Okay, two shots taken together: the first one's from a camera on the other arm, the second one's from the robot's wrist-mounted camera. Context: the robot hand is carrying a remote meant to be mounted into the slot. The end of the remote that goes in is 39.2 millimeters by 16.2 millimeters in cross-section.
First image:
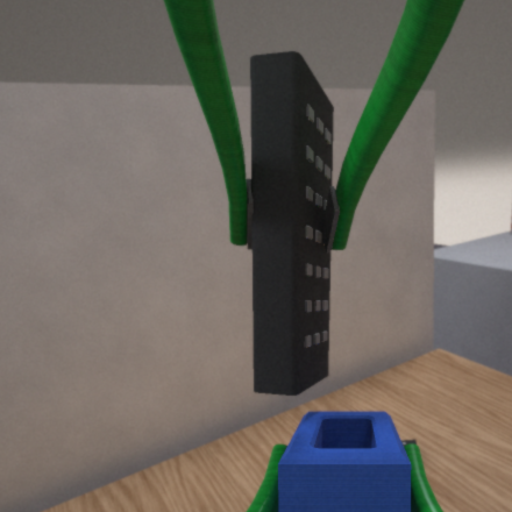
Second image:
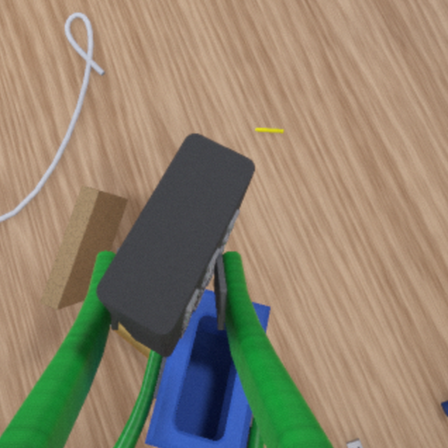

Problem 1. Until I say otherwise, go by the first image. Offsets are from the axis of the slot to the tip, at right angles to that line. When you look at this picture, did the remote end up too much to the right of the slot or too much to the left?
left
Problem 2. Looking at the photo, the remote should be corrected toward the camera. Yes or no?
Yes
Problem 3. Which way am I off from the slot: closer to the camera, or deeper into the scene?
Deeper into the scene.
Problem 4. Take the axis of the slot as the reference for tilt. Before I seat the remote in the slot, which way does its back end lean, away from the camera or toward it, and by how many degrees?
Toward the camera, by 4 degrees.
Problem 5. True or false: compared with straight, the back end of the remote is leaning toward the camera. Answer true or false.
true
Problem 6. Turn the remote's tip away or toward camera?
toward
